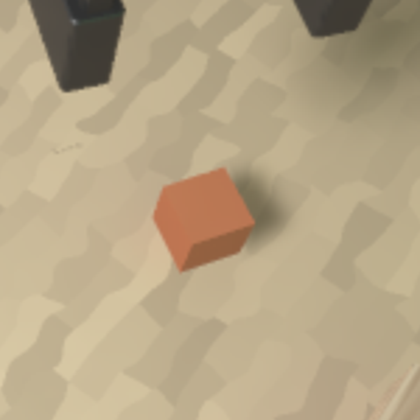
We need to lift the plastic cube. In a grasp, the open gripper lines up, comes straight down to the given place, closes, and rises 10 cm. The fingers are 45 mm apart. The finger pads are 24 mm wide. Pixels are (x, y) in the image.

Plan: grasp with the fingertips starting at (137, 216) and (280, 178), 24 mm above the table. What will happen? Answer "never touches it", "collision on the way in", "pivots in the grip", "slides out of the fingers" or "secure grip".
never touches it
